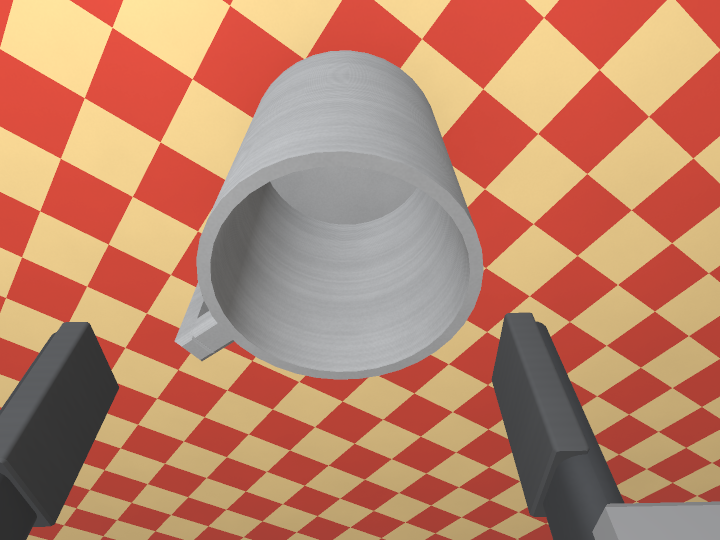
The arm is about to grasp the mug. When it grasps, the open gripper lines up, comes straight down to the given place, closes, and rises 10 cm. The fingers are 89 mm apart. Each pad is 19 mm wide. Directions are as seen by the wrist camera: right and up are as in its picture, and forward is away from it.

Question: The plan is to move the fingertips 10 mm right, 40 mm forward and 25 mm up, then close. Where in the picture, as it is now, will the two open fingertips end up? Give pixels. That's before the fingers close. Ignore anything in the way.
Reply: [204, 250] and [493, 244]

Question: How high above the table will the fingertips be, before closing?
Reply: 66 mm

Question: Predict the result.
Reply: It's held firmly, and lifts cleanly.

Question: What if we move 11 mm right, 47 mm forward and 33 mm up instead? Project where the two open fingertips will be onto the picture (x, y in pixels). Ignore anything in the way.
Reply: [213, 229] and [491, 223]

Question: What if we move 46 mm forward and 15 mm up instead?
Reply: [178, 283] and [458, 277]

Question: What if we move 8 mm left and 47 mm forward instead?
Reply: [154, 331] and [432, 325]
